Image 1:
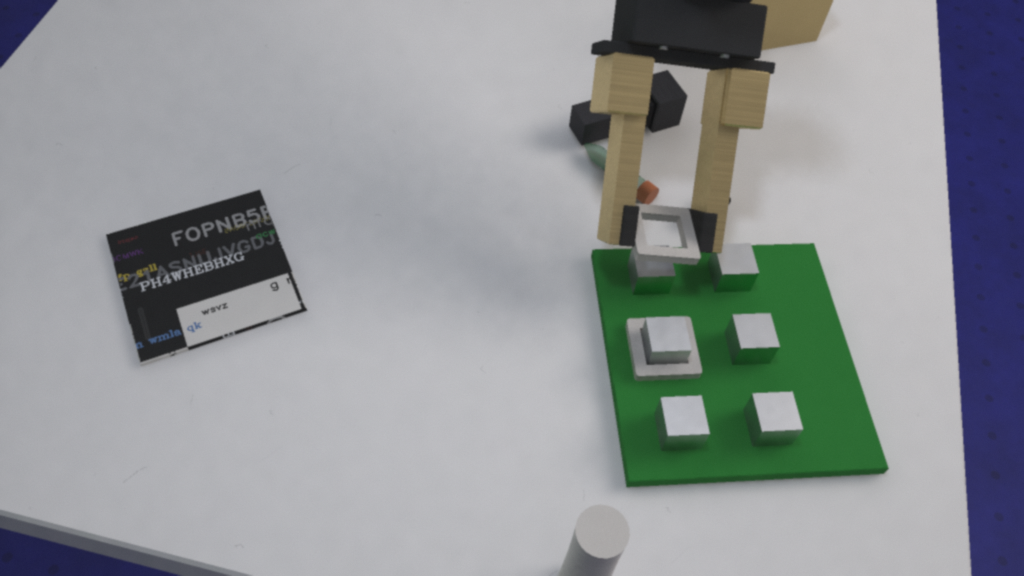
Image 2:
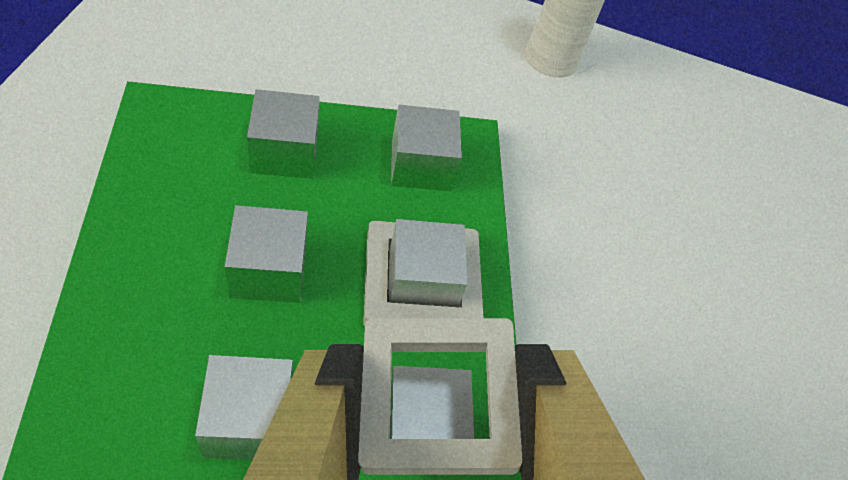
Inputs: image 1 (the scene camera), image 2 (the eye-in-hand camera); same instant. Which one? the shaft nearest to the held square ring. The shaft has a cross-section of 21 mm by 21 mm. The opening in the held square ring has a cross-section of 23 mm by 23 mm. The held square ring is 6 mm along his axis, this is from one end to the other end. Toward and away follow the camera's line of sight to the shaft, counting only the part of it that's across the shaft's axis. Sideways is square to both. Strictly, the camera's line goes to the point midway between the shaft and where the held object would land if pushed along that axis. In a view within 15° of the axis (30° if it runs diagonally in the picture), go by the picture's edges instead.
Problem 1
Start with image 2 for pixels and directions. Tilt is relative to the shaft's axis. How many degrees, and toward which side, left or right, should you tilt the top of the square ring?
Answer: 8 degrees, right

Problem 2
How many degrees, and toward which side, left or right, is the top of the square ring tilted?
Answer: 8 degrees, left

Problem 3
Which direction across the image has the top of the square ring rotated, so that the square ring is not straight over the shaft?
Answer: Left

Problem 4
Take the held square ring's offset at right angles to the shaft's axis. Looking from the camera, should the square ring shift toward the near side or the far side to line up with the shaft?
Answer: Far side

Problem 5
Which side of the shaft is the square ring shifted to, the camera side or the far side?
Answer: The camera side, 4.3 mm.

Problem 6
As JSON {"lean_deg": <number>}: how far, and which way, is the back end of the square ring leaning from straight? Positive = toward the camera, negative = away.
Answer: {"lean_deg": 5}
